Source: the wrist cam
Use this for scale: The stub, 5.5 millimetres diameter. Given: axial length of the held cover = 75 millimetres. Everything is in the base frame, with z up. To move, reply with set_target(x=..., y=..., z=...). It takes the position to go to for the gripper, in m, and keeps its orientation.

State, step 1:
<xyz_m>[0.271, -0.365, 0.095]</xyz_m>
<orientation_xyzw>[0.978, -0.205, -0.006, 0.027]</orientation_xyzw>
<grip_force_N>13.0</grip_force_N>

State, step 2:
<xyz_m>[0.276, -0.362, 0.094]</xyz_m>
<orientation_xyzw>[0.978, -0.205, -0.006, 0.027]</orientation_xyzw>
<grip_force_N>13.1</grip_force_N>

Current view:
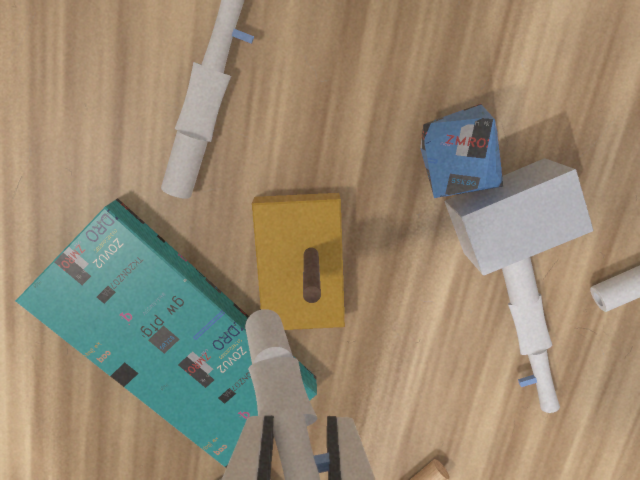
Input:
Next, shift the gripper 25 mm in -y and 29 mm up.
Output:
set_target(x=0.276, y=-0.387, z=0.123)
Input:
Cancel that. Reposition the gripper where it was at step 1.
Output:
set_target(x=0.271, y=-0.365, z=0.095)
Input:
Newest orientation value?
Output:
[0.978, -0.205, -0.006, 0.027]
